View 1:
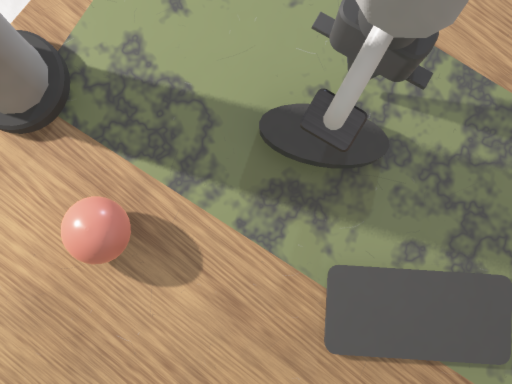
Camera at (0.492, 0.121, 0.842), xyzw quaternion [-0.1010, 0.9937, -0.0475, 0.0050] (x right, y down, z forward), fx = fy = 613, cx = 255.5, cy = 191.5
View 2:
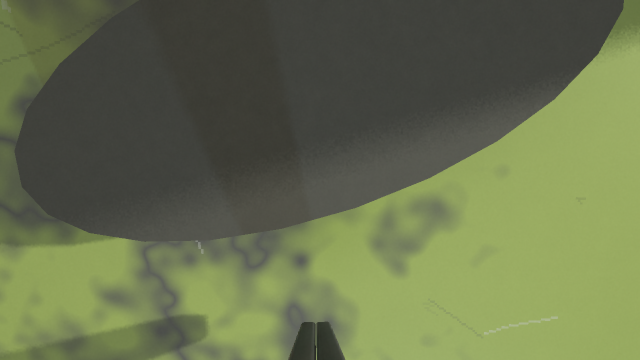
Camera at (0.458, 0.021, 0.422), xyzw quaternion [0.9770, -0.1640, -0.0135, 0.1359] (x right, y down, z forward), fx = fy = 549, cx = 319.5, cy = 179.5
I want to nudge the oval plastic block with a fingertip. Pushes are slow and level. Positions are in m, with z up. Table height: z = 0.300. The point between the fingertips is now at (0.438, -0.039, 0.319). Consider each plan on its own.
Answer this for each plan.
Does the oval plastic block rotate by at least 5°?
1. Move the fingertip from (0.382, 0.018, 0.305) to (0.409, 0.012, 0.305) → No
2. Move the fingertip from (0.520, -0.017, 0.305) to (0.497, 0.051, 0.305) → Yes
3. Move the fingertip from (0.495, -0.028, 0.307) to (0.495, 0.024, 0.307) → Yes
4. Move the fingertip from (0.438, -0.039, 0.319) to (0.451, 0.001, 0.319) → No
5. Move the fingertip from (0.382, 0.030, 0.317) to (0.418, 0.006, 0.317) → Yes
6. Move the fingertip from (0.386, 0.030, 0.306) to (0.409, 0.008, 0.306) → Yes
